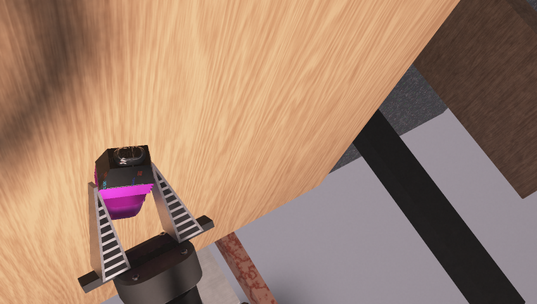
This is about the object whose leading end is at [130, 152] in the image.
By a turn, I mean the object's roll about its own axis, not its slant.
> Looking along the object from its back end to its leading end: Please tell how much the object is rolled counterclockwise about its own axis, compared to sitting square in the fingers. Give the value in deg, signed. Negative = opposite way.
18
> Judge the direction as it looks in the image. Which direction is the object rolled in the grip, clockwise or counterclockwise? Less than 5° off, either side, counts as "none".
Clockwise
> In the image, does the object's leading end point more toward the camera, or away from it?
Toward
